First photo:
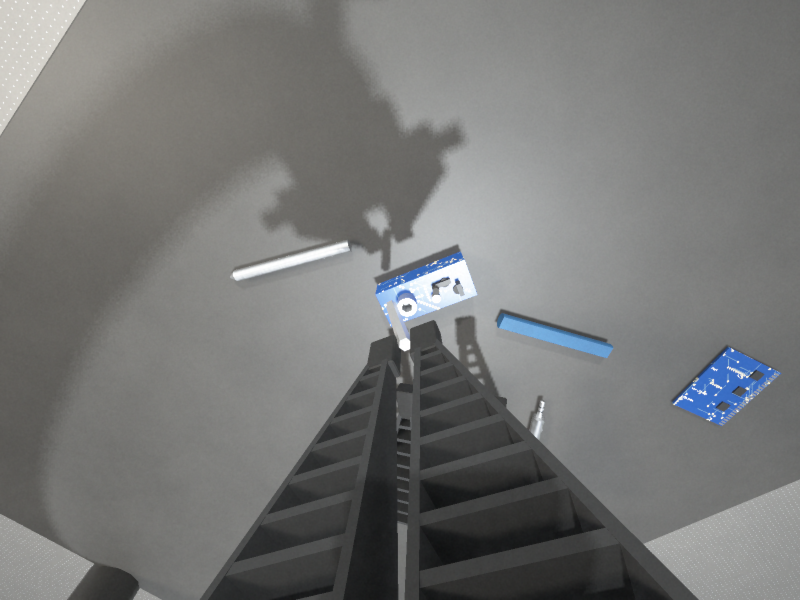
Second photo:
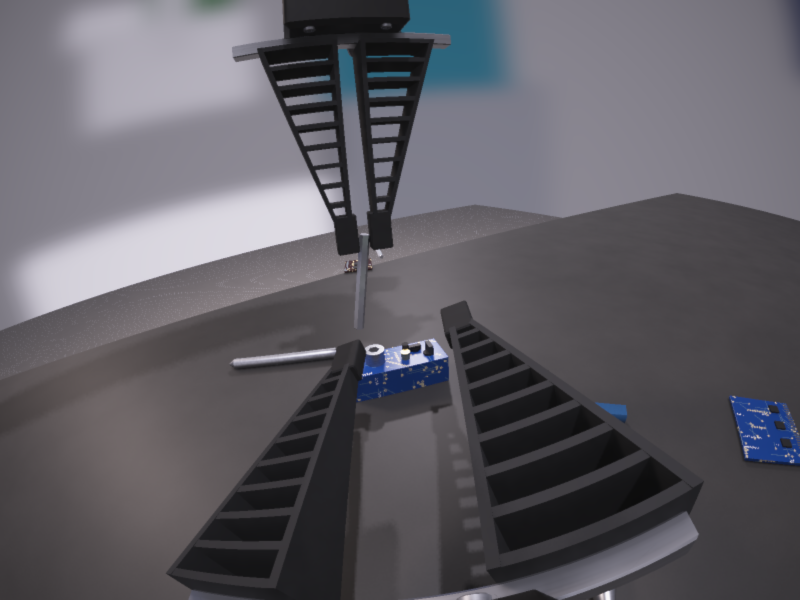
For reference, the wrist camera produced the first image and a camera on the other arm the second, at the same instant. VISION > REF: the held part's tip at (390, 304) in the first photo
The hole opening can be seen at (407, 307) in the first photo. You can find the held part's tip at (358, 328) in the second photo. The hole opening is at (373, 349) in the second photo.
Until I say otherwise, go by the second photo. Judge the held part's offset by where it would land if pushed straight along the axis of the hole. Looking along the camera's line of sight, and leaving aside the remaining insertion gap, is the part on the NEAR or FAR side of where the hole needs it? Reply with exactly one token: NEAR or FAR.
FAR

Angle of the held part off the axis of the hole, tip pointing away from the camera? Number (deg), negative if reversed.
-5

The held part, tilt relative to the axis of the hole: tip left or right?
Left

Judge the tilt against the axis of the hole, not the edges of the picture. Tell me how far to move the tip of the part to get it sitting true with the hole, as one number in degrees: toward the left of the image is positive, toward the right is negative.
-11°
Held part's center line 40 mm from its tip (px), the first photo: (402, 334)
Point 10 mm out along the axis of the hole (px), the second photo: (371, 332)
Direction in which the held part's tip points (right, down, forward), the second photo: [-0.09, 0.96, 0.27]
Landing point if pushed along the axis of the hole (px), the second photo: (361, 343)
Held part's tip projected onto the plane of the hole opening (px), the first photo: (391, 297)

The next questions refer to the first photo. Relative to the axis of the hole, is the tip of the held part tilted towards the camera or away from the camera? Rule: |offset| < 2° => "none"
Away
